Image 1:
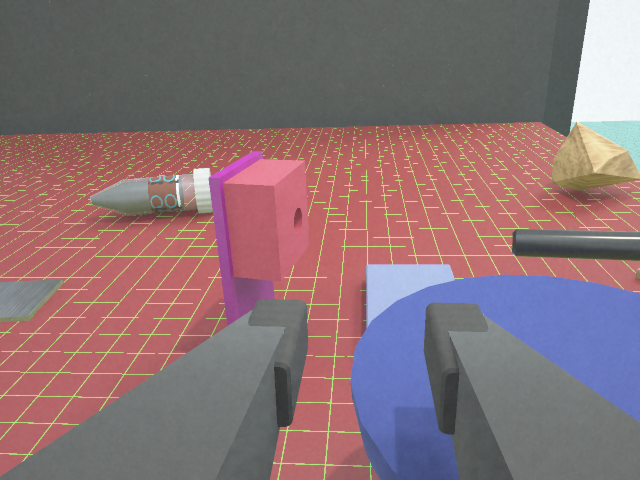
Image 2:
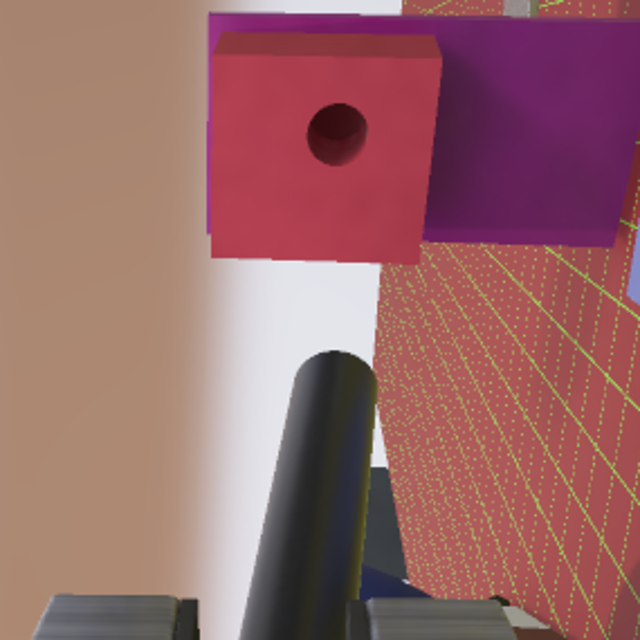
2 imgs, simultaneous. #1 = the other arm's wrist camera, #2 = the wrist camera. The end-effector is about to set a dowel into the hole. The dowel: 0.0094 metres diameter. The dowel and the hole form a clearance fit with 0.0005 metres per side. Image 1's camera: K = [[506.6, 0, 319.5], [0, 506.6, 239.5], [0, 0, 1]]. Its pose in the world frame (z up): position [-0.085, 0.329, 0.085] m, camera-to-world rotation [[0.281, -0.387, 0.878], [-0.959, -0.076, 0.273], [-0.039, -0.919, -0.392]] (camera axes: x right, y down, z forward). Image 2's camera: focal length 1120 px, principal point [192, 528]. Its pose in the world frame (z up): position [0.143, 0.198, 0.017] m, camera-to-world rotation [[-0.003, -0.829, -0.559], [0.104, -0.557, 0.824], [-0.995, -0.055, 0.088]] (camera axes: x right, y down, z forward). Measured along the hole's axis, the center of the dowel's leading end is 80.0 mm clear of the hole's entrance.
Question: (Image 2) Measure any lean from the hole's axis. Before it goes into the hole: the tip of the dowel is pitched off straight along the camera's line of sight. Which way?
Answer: Toward the lens
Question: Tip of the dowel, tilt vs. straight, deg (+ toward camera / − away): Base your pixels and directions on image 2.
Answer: 3°
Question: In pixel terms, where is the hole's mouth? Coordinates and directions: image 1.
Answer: [298, 220]
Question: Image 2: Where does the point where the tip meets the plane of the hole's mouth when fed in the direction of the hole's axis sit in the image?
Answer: [335, 172]
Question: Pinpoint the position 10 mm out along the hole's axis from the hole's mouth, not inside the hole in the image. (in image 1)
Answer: [322, 222]
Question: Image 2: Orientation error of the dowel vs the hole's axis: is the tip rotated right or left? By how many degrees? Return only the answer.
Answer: Right, 4 deg
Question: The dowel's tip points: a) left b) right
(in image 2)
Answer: b
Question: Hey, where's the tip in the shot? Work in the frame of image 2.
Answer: [336, 383]
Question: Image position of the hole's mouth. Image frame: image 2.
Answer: [337, 135]
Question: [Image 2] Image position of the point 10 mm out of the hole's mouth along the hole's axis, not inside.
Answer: [337, 151]
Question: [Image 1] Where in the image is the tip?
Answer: [512, 242]
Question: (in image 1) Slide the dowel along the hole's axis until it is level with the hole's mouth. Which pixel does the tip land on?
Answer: [292, 226]
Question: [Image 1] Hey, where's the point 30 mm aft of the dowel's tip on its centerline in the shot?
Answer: [611, 245]
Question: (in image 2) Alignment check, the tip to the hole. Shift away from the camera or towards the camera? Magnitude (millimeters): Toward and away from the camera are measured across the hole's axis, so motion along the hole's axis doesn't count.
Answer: Towards, 6.3 mm
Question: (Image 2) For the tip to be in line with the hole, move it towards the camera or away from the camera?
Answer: Towards
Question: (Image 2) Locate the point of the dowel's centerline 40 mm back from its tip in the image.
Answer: [300, 616]
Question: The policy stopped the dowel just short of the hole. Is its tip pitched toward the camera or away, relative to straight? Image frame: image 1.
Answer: Its tip is pitched away from the camera.
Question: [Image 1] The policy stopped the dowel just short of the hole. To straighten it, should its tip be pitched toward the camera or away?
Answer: Its tip should be pitched toward the camera.
